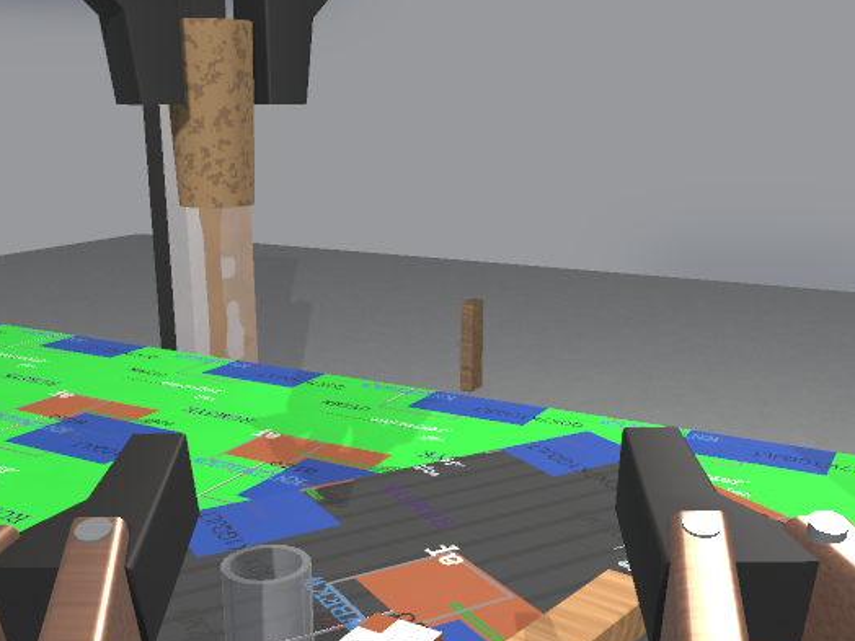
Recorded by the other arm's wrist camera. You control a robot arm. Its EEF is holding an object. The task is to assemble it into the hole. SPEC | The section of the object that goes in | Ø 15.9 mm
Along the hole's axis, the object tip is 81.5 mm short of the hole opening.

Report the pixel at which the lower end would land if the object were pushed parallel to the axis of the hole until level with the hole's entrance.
(238, 580)
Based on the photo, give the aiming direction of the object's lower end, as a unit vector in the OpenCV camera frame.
[0.00, 0.96, 0.28]
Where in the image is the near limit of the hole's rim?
(267, 580)
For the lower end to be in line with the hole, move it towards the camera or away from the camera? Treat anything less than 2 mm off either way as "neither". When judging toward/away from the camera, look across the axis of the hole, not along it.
Away
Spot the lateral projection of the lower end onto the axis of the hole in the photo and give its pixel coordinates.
(248, 200)
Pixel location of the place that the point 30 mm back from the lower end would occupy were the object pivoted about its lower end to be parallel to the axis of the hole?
(207, 42)
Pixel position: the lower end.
(217, 204)
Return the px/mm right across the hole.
4.5
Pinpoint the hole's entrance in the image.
(266, 563)
